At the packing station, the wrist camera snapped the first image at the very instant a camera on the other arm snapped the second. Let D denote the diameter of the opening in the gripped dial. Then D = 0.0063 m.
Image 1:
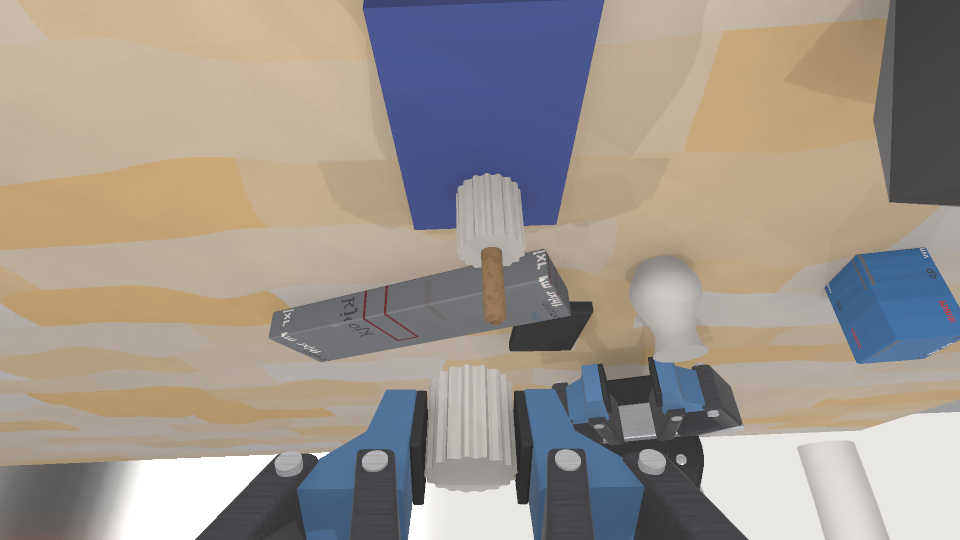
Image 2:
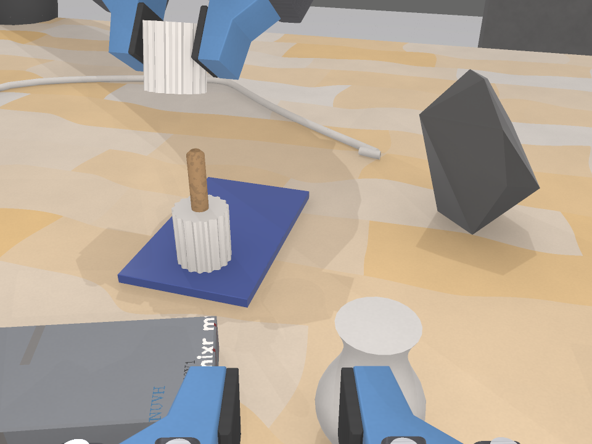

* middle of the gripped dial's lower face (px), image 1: [470, 386]
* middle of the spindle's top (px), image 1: [495, 322]
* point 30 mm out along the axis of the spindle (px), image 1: [501, 441]
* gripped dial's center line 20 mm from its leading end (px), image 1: [470, 471]
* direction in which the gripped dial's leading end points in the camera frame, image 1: [-0.01, -0.73, 0.69]
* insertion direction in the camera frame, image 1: [-0.03, -0.87, 0.49]
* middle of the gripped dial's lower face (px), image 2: [175, 91]
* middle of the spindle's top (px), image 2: [194, 150]
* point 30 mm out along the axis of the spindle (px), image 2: [186, 58]
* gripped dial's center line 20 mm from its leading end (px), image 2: [175, 25]
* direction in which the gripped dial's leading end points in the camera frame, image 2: [-0.06, 0.95, 0.30]
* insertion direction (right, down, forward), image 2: [-0.01, 0.86, 0.52]
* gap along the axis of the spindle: 18.1 mm
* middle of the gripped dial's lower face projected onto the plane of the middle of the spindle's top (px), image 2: [180, 143]
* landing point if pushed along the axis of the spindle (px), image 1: [468, 317]
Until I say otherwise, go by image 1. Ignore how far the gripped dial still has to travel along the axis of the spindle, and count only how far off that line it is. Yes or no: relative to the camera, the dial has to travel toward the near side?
No
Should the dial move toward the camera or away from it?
away
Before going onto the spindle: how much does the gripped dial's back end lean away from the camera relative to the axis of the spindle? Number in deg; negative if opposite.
-14
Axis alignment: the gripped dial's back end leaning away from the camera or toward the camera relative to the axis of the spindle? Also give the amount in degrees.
toward, 14°
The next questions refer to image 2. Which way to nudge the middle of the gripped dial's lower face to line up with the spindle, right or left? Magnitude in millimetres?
right, 4.4 mm
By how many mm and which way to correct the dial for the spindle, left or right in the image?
4.4 mm right
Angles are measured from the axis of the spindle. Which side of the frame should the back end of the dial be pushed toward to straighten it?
Left
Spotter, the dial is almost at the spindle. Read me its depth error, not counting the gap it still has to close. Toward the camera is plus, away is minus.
-6.8 mm
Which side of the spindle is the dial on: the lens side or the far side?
the far side
